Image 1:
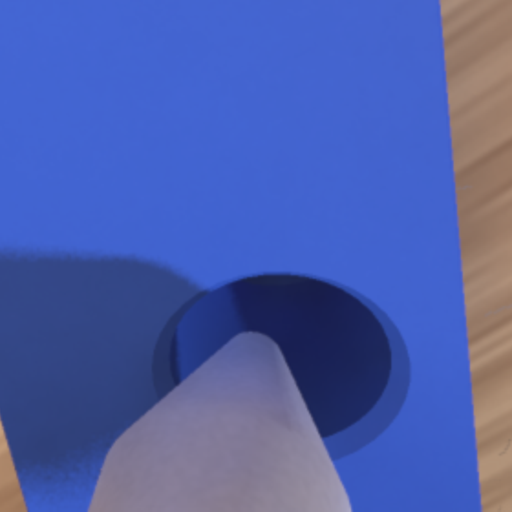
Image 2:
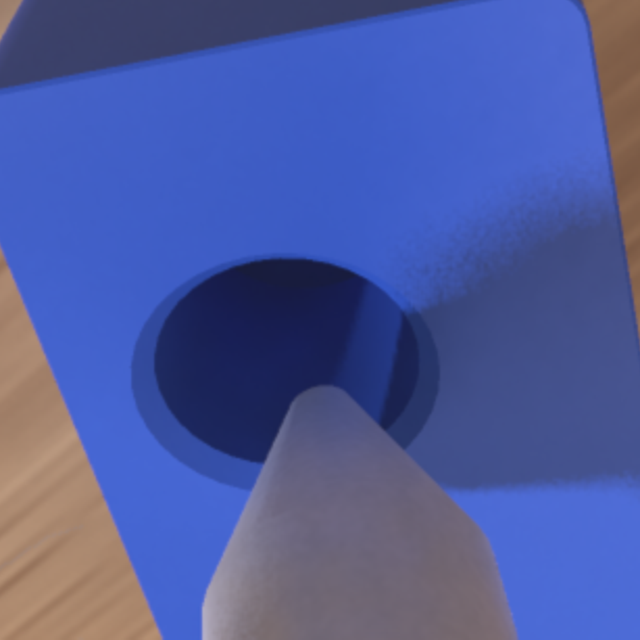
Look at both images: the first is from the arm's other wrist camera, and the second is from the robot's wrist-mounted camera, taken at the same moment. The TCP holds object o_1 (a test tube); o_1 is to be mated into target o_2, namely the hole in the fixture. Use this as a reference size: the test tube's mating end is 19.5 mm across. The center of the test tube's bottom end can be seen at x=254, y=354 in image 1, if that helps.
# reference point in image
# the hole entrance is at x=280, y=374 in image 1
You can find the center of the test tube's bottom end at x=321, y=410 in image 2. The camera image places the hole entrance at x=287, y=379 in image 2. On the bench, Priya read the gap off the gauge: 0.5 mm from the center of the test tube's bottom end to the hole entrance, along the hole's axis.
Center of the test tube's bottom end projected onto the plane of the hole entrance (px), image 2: x=321, y=405

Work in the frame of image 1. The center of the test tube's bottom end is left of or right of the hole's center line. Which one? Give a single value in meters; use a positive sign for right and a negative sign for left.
-0.002
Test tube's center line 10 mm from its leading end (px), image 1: x=238, y=435
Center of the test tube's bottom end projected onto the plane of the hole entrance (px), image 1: x=254, y=349

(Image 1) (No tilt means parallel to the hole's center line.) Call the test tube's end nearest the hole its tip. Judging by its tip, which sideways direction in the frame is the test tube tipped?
Right

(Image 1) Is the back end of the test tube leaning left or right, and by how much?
Left, 8°

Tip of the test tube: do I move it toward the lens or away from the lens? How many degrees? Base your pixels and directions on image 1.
Toward the lens, 3°

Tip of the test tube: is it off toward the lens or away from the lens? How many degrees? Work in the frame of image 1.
Away from the lens, 3°

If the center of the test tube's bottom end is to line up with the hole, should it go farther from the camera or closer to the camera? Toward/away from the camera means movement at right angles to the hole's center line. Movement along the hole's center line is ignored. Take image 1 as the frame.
Farther

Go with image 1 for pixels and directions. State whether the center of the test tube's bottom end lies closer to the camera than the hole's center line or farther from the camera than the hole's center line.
Closer
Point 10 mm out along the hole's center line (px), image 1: x=284, y=461

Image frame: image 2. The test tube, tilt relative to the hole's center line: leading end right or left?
Left

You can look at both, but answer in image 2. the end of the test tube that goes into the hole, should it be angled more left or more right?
right
